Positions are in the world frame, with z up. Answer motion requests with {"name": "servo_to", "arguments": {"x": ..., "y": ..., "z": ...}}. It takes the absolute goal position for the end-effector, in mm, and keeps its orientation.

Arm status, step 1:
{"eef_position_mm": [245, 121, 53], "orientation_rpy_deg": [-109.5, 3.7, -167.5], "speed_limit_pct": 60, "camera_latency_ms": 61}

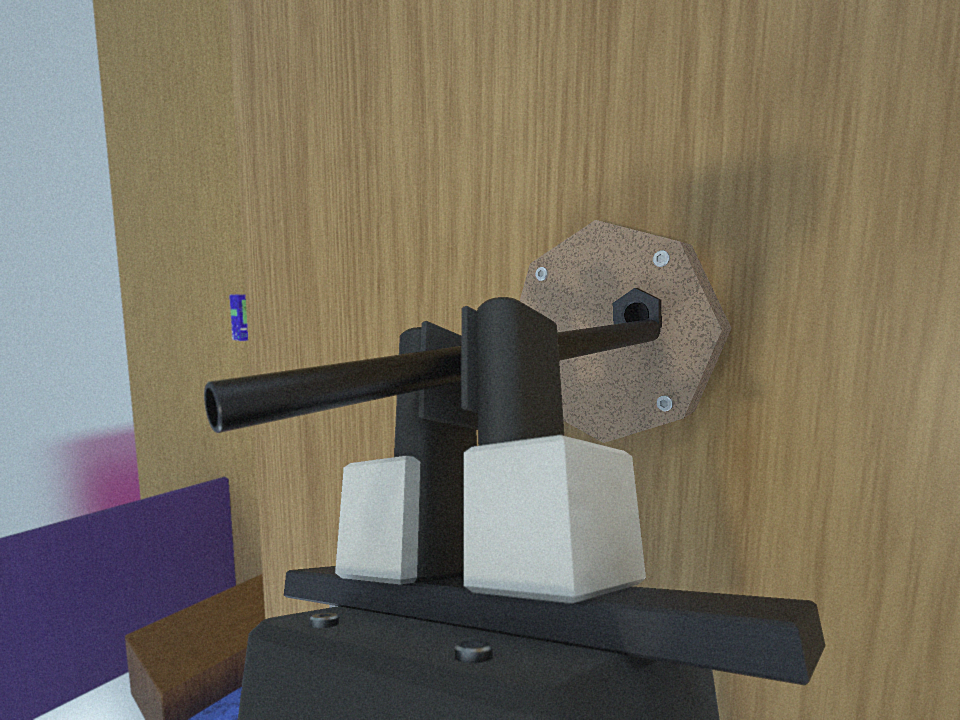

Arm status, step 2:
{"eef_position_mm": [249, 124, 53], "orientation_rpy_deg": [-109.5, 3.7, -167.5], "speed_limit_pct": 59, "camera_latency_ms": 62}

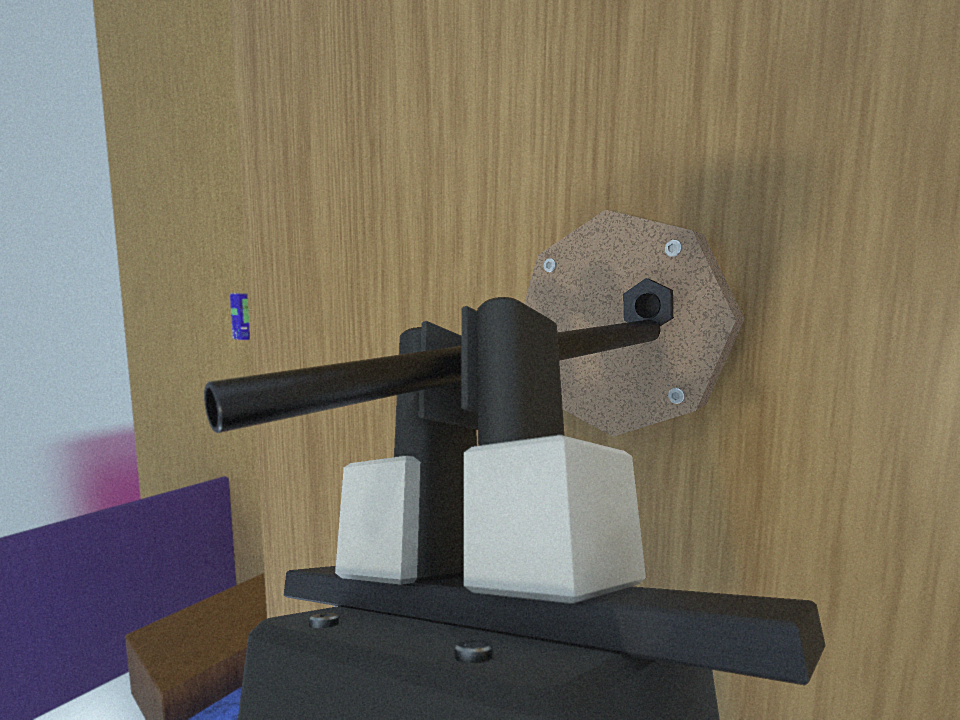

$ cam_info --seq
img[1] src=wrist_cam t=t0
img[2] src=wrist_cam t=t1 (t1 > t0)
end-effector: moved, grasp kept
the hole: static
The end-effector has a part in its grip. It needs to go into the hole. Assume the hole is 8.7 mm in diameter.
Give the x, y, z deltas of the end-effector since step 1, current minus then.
[4, 3, 0]
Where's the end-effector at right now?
[249, 124, 53]
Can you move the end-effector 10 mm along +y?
{"name": "servo_to", "arguments": {"x": 249, "y": 134, "z": 53}}
